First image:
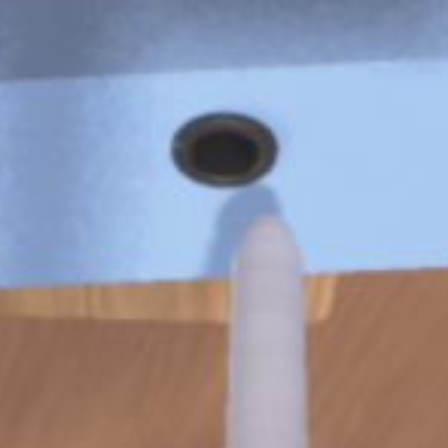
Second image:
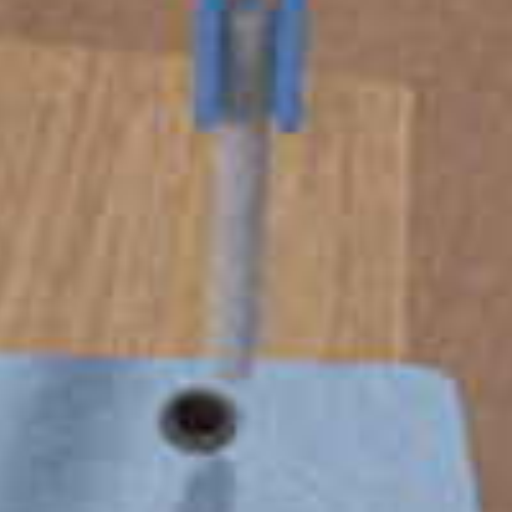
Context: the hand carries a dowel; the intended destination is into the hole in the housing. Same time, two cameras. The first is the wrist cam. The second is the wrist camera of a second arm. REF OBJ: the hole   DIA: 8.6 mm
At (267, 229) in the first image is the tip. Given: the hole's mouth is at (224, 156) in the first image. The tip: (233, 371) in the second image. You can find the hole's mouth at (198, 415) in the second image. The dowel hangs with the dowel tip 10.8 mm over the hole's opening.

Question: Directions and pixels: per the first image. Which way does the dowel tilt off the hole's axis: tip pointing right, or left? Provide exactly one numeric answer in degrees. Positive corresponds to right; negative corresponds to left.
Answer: 1
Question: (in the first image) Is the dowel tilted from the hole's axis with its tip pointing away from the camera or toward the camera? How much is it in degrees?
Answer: Away, 6°
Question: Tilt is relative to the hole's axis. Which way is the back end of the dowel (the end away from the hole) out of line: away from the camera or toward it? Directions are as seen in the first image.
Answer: Toward it
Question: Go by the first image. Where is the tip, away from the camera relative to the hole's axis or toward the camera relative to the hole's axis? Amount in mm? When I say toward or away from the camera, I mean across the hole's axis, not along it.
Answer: Toward, 0.2 mm
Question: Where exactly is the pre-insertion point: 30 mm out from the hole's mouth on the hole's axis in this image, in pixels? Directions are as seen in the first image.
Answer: (221, 382)
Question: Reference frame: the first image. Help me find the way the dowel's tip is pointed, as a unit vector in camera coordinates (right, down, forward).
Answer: [0.01, -0.63, 0.78]
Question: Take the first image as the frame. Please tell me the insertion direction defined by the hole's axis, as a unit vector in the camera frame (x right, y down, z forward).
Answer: [-0.01, -0.70, 0.71]
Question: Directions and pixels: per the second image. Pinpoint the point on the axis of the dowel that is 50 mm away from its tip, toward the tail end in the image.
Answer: (245, 104)
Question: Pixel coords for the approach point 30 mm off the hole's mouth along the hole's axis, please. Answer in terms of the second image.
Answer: (205, 283)
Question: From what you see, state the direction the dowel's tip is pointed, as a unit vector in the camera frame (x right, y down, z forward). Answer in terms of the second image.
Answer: [-0.01, 0.86, 0.51]
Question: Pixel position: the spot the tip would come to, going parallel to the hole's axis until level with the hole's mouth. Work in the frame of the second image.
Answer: (229, 417)
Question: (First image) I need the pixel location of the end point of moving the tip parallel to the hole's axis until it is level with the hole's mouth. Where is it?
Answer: (266, 155)
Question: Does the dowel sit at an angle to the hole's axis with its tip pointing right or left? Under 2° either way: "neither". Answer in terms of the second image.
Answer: neither
